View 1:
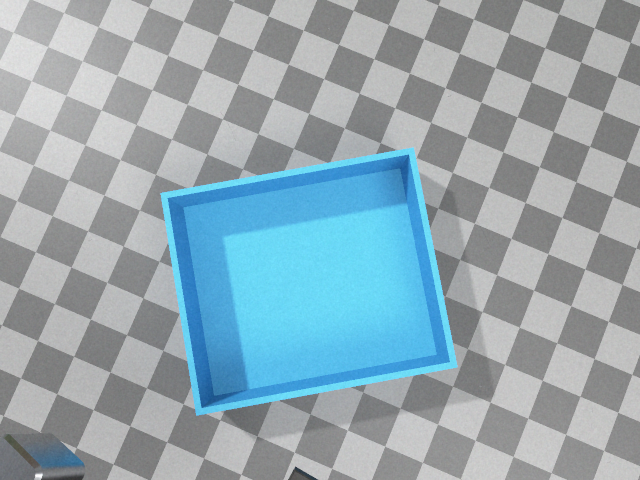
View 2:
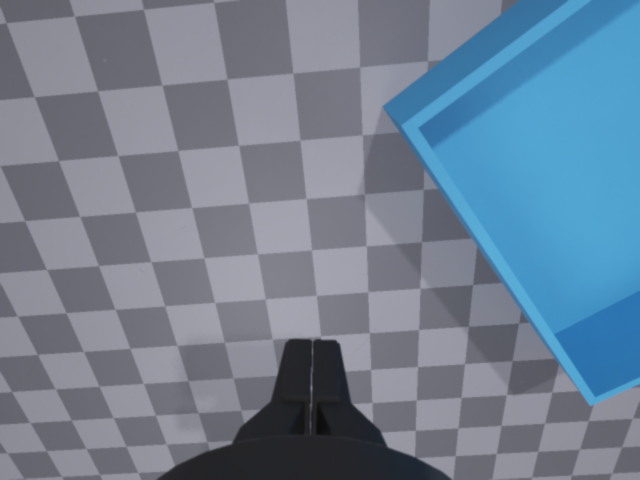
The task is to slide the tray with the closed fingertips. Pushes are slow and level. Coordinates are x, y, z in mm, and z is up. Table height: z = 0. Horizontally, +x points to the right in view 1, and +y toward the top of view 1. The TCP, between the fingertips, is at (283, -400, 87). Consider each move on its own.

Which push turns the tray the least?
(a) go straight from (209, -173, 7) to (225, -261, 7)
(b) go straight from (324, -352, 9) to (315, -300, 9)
(b)

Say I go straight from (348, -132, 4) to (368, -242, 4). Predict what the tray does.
It slides, and turns clockwise by about 30° (seen from above).

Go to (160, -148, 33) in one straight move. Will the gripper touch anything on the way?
No

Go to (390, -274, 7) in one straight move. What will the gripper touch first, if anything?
The tray
